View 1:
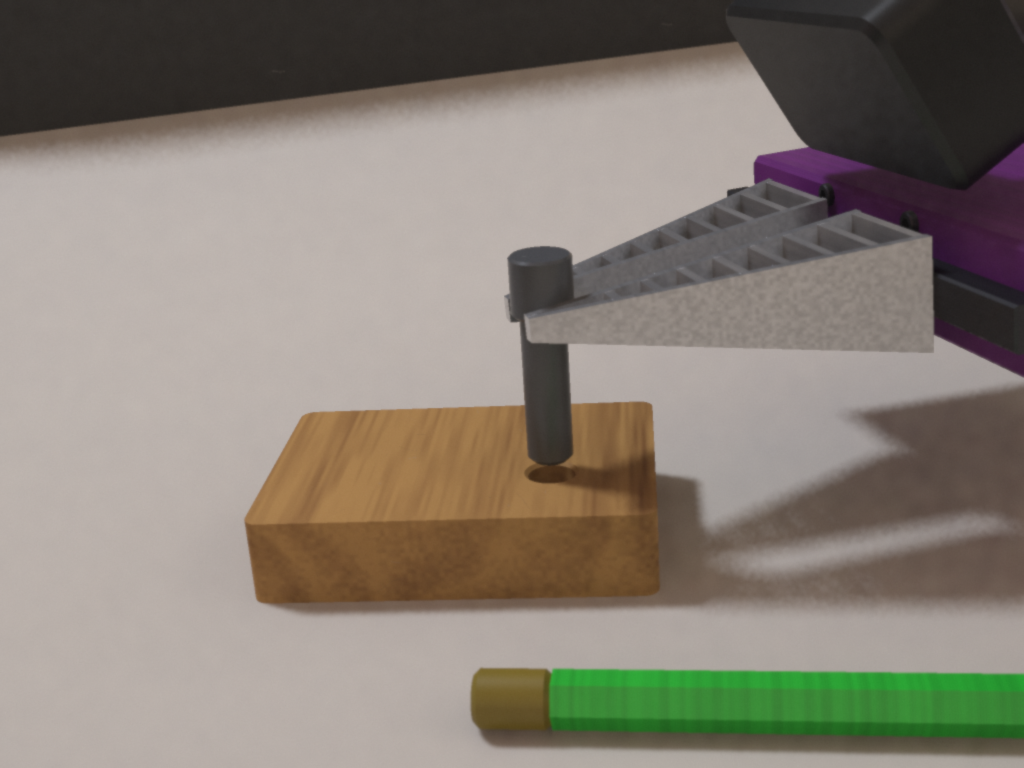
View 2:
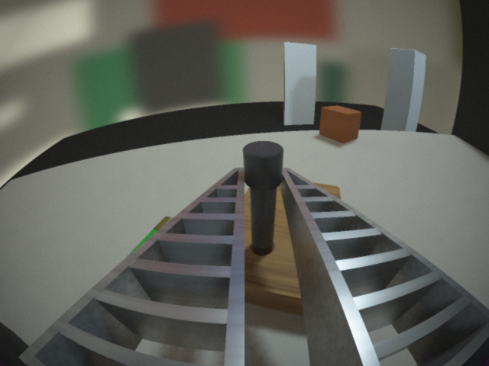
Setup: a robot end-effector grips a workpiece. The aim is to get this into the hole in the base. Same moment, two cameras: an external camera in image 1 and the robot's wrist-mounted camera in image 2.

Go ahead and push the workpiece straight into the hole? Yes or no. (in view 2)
Yes. It's lined up and straight, so guide it straight in.
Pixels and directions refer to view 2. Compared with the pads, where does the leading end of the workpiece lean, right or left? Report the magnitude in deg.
3 degrees right
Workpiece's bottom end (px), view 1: (550,458)
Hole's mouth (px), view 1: (551,471)
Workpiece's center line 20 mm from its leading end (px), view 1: (545,365)
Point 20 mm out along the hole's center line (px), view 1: (545,379)
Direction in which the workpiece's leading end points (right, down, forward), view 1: [0.06, 0.93, 0.36]
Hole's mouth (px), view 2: (262,246)
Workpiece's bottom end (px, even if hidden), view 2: (262,241)
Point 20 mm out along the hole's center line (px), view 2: (263,211)
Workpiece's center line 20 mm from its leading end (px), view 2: (263,205)
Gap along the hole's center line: 3 mm
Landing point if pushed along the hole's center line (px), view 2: (262,246)
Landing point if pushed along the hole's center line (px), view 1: (551,471)
